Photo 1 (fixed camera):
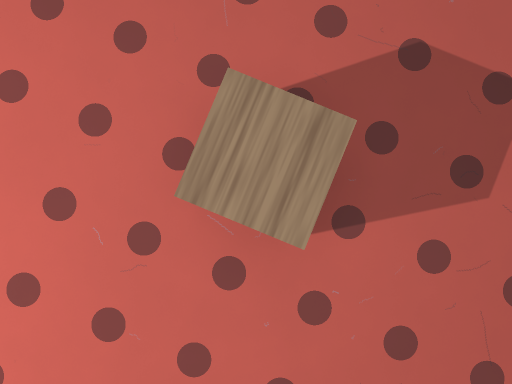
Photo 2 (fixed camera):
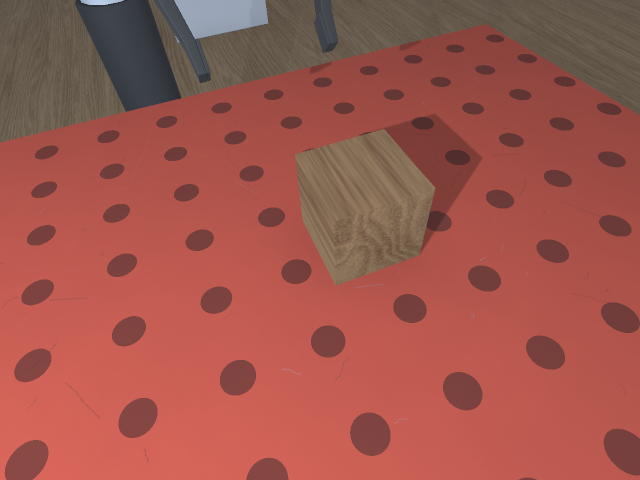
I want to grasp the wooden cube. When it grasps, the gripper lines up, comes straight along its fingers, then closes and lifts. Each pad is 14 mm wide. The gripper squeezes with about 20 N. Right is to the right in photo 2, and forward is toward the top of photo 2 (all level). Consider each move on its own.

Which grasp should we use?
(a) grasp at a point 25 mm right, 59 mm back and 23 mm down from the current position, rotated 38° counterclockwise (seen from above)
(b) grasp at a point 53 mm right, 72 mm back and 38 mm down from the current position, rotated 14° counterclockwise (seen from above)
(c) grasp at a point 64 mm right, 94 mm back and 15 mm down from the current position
(b)
